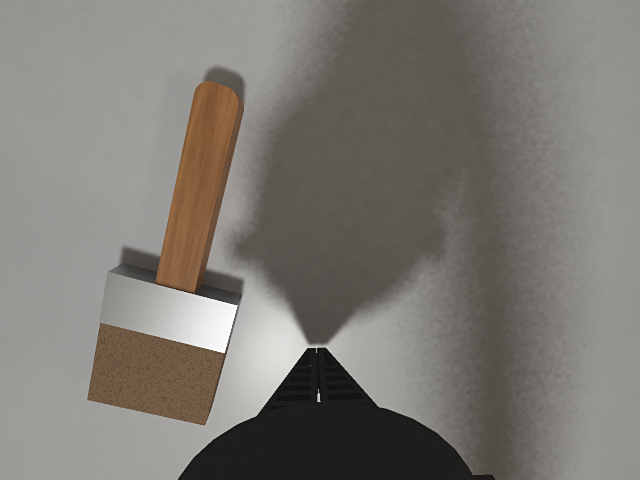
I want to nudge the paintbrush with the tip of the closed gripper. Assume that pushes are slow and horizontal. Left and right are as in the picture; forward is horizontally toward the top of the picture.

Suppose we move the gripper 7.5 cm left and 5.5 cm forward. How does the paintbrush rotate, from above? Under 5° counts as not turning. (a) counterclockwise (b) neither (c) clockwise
a

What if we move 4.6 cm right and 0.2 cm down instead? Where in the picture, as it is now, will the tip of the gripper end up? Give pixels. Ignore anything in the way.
[403, 349]

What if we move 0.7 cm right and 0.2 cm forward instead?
[330, 351]

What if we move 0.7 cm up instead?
[317, 363]

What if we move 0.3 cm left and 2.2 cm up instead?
[311, 383]

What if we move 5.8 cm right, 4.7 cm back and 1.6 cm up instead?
[431, 453]
